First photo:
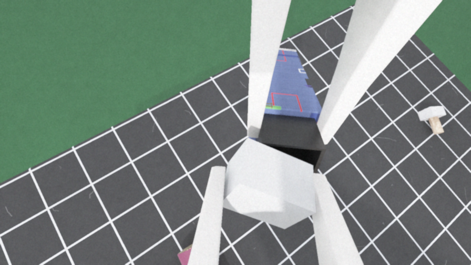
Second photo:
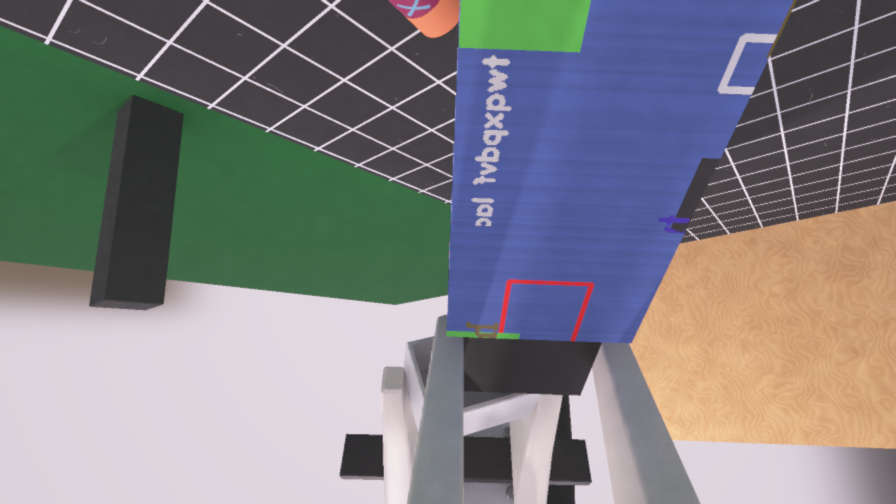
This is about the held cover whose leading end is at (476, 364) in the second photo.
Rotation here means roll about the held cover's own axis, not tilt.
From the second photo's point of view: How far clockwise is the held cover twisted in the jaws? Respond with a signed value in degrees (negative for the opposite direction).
-19

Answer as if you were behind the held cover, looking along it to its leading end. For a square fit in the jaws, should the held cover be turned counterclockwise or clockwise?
Counterclockwise

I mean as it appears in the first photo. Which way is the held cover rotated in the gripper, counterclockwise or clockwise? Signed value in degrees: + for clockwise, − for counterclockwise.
19
